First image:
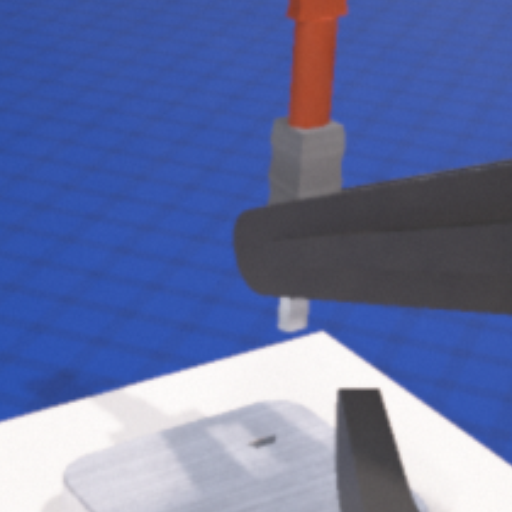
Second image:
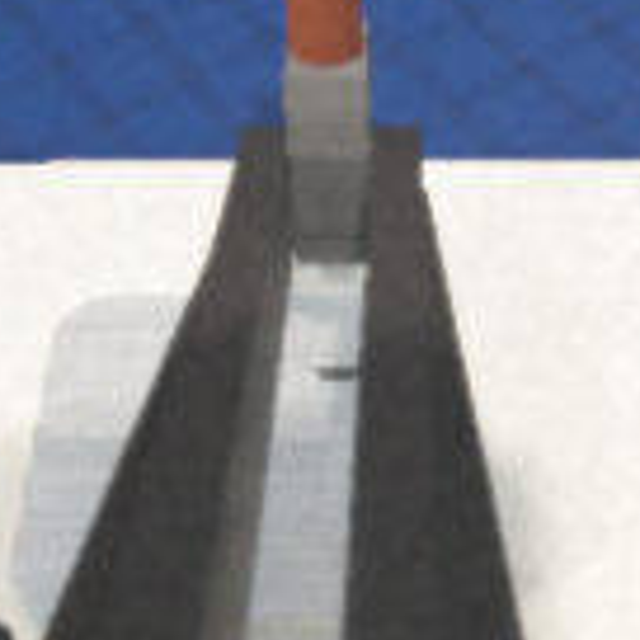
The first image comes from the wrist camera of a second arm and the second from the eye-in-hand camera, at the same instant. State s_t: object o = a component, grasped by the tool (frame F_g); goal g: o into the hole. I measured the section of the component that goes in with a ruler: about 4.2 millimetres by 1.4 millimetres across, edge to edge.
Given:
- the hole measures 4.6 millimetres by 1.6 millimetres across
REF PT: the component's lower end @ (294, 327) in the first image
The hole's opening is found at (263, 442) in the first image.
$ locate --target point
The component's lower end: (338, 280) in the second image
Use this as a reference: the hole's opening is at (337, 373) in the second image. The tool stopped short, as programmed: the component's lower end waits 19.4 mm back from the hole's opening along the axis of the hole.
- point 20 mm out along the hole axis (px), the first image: (271, 312)
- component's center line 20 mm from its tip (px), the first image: (304, 185)
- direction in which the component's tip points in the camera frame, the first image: [-0.04, 0.89, 0.45]
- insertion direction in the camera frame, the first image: [-0.04, 0.89, 0.45]
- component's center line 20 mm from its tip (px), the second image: (330, 123)
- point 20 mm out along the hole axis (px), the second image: (329, 240)
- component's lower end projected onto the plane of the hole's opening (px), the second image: (345, 408)
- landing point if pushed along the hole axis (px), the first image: (285, 454)
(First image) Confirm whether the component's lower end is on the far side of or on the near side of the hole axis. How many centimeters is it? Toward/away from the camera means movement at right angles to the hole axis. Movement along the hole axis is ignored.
0.27 cm to the near side
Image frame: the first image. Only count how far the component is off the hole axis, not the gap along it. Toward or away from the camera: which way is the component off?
Toward the camera
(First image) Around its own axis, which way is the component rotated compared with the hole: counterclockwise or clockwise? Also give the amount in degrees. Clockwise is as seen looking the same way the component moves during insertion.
Can't tell exactly from this view: probably between 21.0° clockwise and 7.0° counterclockwise. I'd look again from closer, or from another side.
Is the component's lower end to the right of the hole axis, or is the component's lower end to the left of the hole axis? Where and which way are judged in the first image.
right
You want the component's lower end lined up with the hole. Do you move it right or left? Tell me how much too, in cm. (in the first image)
0.31 cm left
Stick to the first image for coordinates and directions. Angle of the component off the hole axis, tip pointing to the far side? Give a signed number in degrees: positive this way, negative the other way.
0.0
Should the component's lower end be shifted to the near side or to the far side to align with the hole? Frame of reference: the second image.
far side
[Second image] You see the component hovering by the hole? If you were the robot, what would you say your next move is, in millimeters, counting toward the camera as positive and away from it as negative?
-4.1 mm
